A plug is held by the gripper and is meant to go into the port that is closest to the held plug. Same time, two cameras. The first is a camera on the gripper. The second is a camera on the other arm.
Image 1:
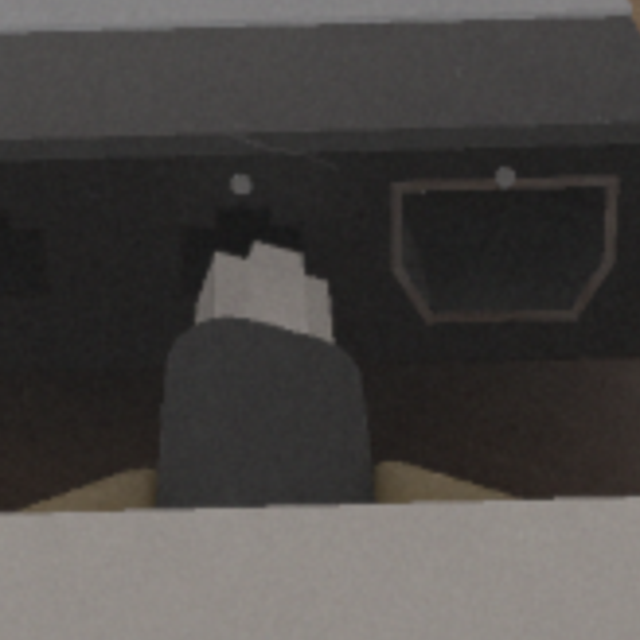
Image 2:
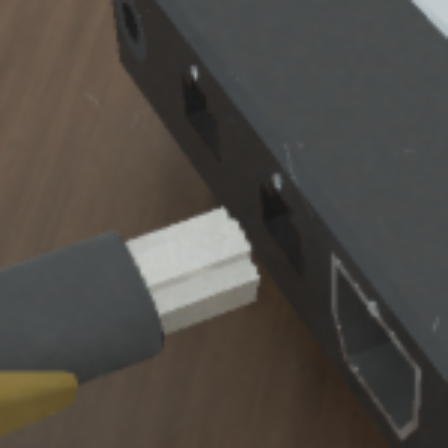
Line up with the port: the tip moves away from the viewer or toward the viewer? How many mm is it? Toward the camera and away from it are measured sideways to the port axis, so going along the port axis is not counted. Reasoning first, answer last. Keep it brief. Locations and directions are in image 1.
Image 1: tip at (261, 293), port at (243, 257)
Image 2: tip at (240, 254), port at (281, 228)
Let g be the gap along the axis, d the offset away from image 1's camera, and s the offset to the right in image 1
s ≈ 1.8 mm
In image 1 it looks 3.5 mm out along the axis: 0.48 g + 0.88 d - 0.01 s = 3.5
In image 2 it looks 6.3 mm out along the axis: 0.95 g + 0.22 d - 0.21 s = 6.3
Solving: g = 7.0 mm, d = 0.2 mm
Answer: toward, 0.2 mm
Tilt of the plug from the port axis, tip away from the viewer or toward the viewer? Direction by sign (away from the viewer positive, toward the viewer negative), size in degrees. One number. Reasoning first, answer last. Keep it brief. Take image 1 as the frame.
If it were straight, the plug would be seen about 30° from end-on
It's seen about 31° from end-on
Its tail end leans 31 - 30 = 1° away from the viewer, so its tip points toward the viewer
Answer: -1
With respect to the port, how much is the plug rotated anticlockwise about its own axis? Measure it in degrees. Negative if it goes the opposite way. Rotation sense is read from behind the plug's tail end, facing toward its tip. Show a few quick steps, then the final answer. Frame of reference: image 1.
Across its tip, its midline runs from (206, 278) to (317, 307)
Matched to the port, that would run from (203, 294) to (319, 291)
So it's rolled about 19° clockwise
Answer: -19
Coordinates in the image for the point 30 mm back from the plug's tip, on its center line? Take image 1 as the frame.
(266, 477)
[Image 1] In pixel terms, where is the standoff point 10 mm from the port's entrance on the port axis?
(243, 307)
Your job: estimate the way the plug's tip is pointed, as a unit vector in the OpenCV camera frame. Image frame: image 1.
[-0.01, -0.34, 0.94]
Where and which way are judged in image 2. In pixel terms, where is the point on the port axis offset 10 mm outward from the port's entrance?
(215, 252)
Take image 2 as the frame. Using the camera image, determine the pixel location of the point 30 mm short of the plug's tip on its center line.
(33, 329)
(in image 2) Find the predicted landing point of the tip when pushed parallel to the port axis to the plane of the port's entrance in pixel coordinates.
(287, 237)
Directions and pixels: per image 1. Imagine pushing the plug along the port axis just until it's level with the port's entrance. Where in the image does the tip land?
(260, 258)
